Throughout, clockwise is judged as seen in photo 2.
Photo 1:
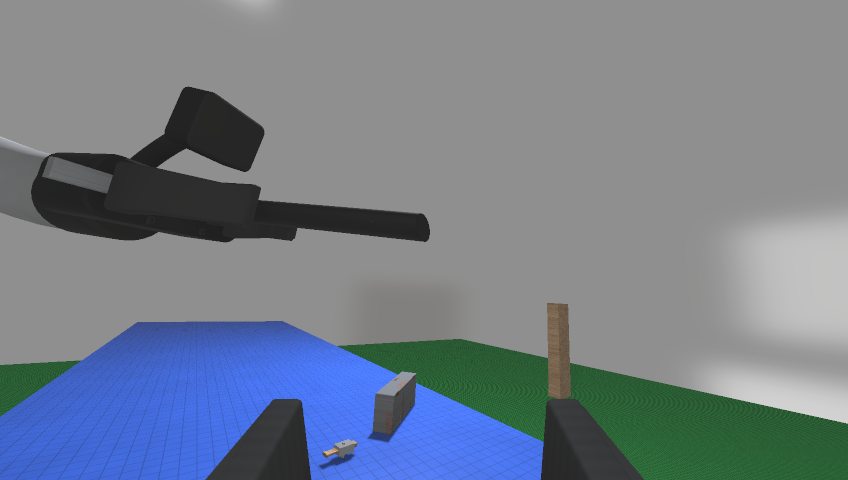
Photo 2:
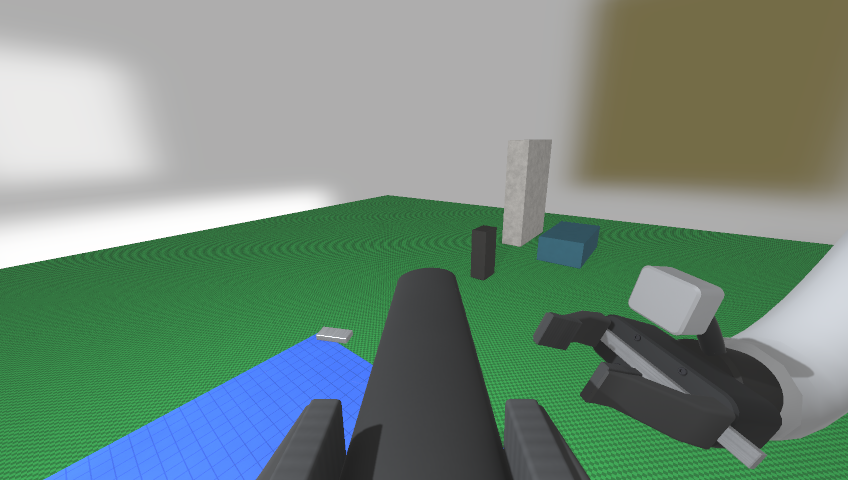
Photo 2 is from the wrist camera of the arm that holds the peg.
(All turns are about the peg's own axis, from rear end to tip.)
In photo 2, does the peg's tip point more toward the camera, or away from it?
away
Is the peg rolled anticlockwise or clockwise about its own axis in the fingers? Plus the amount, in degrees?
anticlockwise, 4 degrees
